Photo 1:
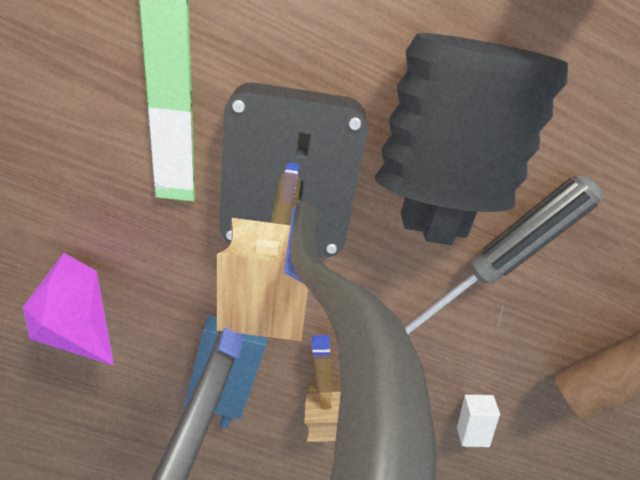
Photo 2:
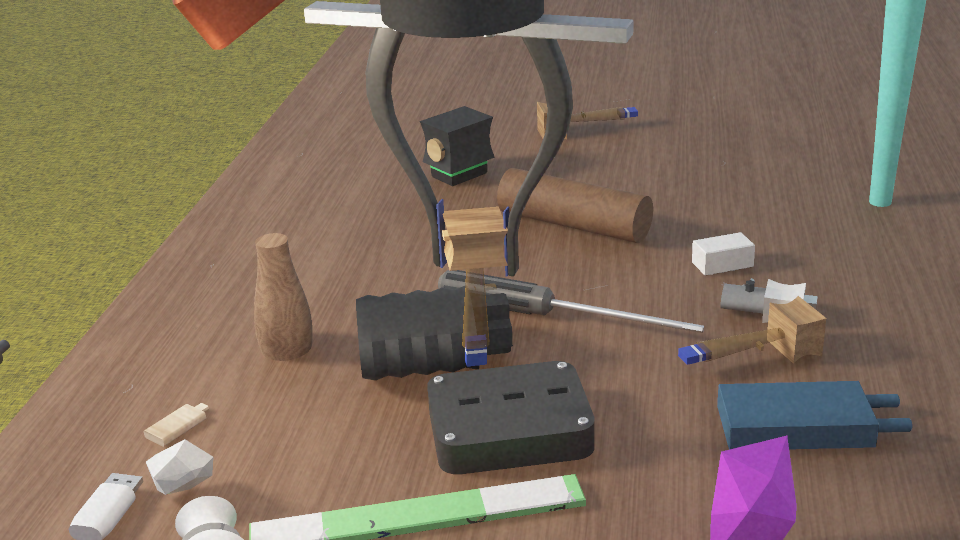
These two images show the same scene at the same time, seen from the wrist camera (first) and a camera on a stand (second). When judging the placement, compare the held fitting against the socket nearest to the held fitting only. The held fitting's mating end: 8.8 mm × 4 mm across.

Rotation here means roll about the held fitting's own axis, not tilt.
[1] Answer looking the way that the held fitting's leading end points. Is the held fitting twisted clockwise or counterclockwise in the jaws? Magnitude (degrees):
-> counterclockwise, 29 degrees
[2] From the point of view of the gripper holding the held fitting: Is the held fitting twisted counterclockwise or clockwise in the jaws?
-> counterclockwise
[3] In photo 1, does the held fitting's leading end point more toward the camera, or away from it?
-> away
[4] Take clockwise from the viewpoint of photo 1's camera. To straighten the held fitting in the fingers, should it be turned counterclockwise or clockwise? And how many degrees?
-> clockwise, 29 degrees
